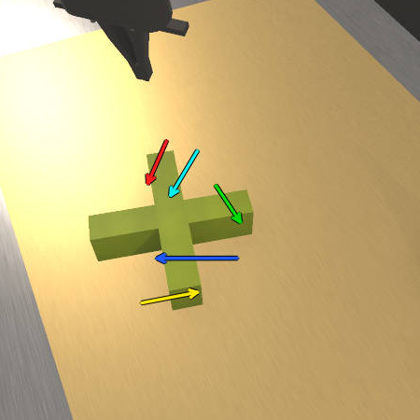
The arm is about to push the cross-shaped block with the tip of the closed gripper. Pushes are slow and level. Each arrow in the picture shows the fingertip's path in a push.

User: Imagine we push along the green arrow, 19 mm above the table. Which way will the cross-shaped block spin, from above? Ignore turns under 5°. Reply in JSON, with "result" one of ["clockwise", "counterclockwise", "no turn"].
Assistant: {"result": "clockwise"}
